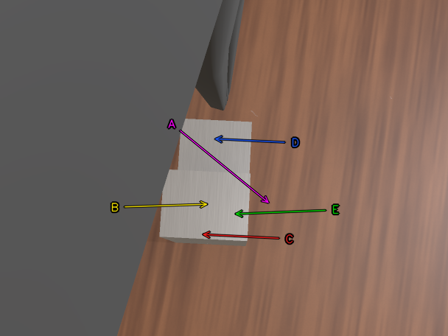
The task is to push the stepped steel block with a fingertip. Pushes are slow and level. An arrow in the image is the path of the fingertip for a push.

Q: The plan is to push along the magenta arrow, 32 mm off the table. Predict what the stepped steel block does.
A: It slides, and turns clockwise by about 25° (seen from above).
